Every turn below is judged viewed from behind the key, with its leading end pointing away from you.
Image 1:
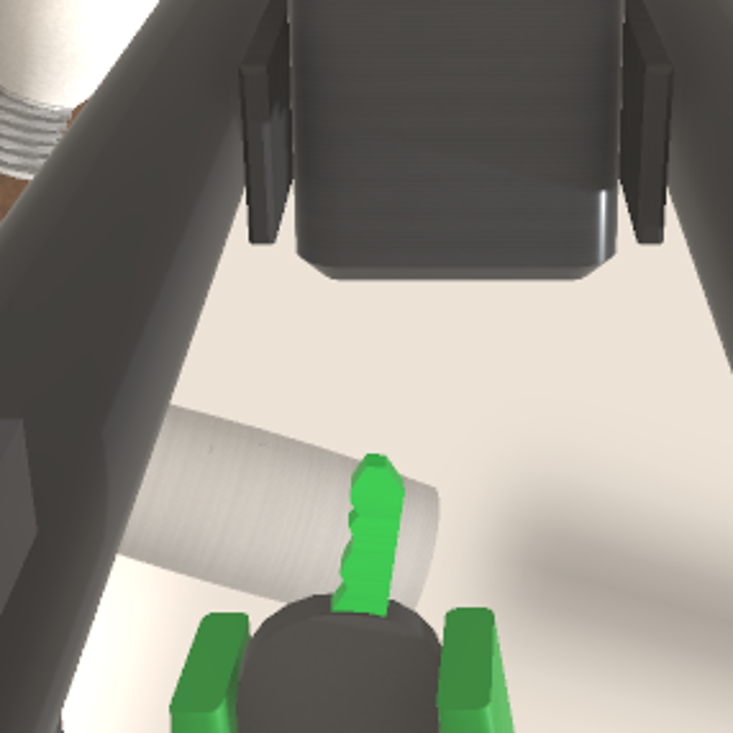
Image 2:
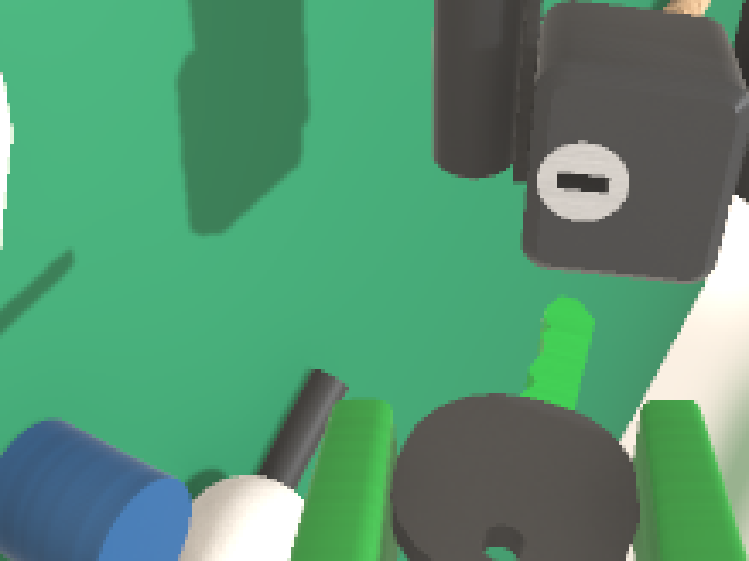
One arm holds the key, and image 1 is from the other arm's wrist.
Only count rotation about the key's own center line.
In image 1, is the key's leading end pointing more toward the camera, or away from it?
toward
